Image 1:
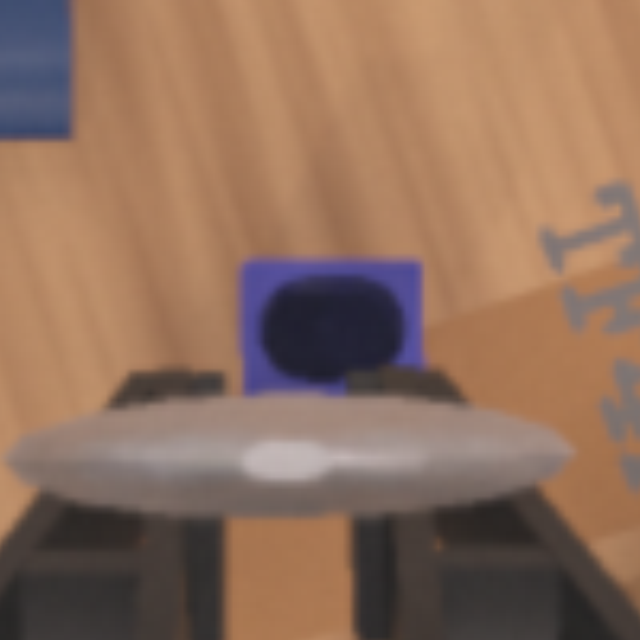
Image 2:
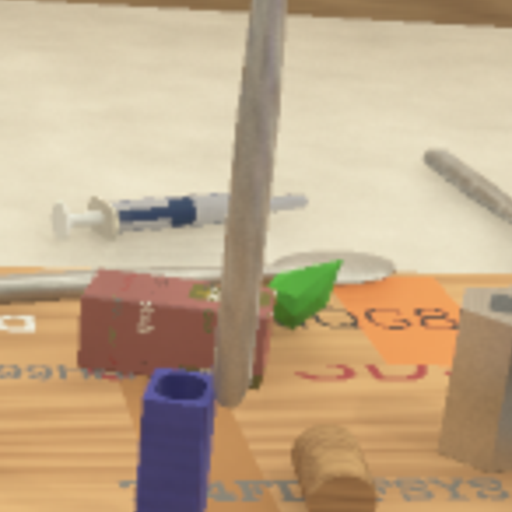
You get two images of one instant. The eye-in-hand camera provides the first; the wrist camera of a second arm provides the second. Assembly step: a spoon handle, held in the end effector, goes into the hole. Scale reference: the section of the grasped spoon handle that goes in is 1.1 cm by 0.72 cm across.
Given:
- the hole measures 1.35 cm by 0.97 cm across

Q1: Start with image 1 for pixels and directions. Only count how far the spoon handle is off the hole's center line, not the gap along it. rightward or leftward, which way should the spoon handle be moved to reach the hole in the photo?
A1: rightward
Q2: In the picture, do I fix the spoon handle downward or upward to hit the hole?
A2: Fix it upward in the picture.
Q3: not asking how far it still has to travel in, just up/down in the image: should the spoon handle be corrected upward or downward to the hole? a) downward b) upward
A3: b
